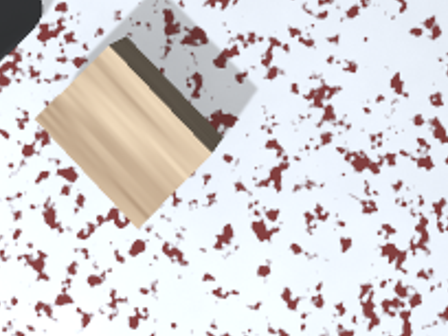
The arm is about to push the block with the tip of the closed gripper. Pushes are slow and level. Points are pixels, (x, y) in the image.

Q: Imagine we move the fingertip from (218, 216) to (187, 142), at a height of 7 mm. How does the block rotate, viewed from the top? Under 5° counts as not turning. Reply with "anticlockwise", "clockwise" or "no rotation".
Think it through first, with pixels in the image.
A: In the image, it goes mostly up.
The center of mass is at (131, 128).
The push's line passes right of the center of mass.
Pushing up, right of the center of mass, turns it counterclockwise.
Answer: anticlockwise
